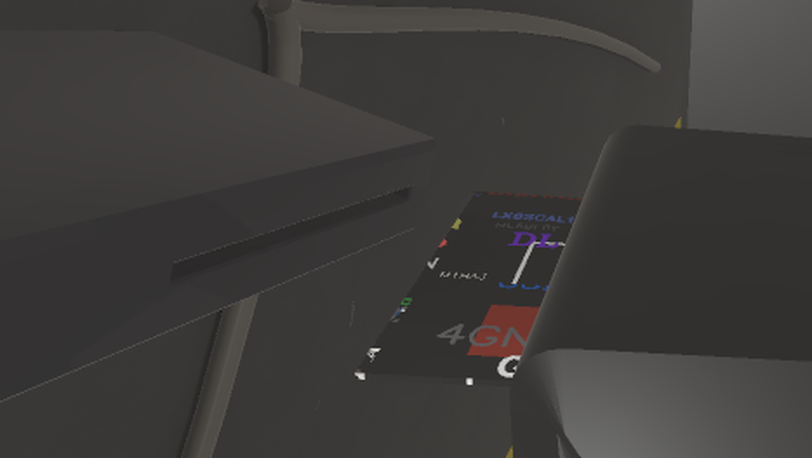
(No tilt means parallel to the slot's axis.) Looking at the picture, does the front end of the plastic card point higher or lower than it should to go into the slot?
lower

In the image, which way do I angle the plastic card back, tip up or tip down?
Tip up

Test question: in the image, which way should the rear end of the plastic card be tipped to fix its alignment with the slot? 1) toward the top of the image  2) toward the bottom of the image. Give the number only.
2

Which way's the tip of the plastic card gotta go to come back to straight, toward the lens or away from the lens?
Away

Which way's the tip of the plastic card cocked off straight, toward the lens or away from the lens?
Toward

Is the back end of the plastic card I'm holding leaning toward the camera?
No.
